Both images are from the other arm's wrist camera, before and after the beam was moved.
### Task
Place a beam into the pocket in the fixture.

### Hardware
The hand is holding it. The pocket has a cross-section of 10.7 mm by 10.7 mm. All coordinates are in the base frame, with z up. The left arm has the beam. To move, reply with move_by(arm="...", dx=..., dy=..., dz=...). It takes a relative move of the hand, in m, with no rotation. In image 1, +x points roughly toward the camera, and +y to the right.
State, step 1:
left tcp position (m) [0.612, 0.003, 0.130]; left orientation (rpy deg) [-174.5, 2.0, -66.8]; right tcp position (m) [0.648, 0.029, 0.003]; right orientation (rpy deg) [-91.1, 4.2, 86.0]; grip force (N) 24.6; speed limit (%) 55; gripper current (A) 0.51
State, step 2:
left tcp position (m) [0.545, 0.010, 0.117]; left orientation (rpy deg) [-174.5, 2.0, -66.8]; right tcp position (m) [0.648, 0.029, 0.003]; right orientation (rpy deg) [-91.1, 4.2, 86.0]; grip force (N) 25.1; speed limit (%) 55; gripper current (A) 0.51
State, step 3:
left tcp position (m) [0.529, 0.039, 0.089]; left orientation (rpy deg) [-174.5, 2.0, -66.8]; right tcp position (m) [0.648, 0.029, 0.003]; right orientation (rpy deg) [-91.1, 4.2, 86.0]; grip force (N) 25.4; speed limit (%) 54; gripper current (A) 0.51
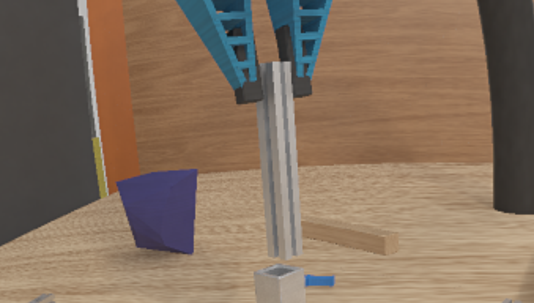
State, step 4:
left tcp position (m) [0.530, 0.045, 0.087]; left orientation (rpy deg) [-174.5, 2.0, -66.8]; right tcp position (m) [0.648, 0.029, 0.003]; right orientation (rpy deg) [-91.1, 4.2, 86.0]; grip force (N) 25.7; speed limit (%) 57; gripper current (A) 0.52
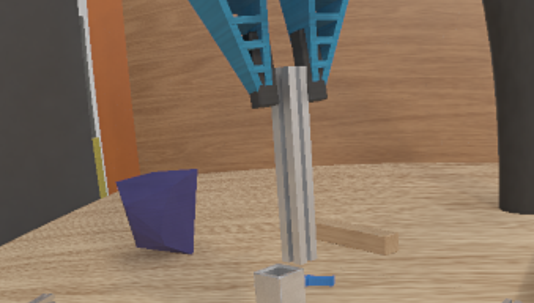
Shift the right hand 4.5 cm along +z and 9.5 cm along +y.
move_by(arm="right", dx=0.000, dy=0.095, dz=0.045)
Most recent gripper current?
0.52 A
